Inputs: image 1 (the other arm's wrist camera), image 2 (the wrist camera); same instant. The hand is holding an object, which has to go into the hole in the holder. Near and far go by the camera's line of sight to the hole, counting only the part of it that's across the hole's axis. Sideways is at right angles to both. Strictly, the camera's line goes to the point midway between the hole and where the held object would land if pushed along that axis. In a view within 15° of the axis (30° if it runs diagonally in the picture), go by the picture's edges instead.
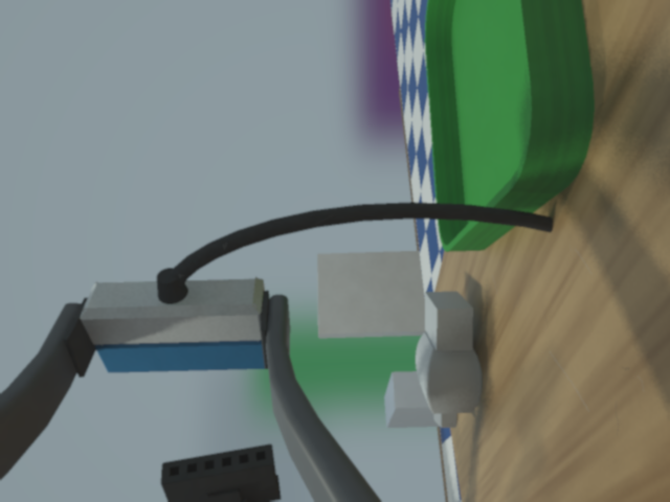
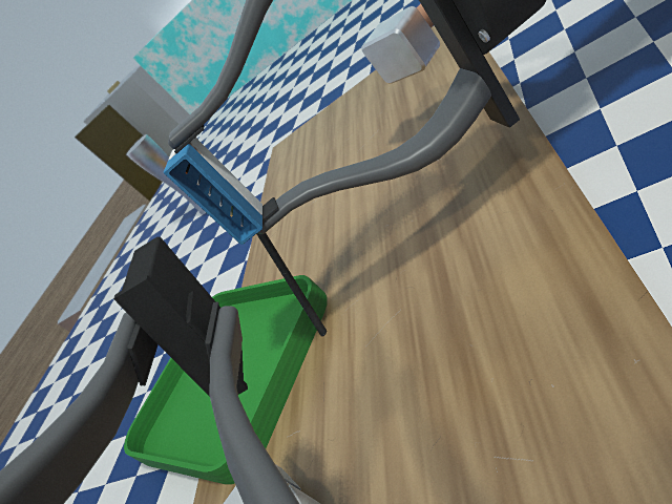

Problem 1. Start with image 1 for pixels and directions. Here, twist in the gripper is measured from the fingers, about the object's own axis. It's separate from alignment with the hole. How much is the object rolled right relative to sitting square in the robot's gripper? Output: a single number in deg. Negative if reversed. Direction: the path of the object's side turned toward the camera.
-27
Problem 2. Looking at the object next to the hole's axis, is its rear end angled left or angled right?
Left
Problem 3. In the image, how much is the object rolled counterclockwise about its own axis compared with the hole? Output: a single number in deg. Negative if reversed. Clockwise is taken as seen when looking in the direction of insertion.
-9
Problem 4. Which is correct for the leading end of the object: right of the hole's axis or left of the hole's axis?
Left
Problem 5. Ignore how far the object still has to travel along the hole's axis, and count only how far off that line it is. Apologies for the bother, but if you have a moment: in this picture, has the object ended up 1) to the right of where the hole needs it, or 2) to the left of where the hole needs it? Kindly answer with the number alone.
2
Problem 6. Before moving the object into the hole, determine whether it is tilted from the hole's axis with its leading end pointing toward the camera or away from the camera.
Away
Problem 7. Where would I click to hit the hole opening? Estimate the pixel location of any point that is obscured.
(191, 353)
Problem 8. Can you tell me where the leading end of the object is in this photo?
(218, 463)
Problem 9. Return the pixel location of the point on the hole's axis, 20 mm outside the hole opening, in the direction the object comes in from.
(204, 393)
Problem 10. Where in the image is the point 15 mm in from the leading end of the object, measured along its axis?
(223, 485)
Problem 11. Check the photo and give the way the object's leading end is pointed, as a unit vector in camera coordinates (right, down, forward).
[-0.01, -0.79, -0.61]
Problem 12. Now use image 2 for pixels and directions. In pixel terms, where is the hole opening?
(214, 202)
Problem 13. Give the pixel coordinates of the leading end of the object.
(190, 294)
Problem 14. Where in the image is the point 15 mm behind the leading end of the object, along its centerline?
(187, 325)
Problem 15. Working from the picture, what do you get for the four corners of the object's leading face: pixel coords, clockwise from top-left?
(132, 251), (159, 234), (242, 332), (218, 346)
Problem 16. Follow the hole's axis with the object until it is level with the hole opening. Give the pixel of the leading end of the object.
(210, 197)
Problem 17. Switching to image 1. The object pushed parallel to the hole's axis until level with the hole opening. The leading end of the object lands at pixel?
(181, 354)
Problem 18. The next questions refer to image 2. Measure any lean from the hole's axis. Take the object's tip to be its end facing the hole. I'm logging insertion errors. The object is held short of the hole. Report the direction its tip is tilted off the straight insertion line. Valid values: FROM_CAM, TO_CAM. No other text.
FROM_CAM
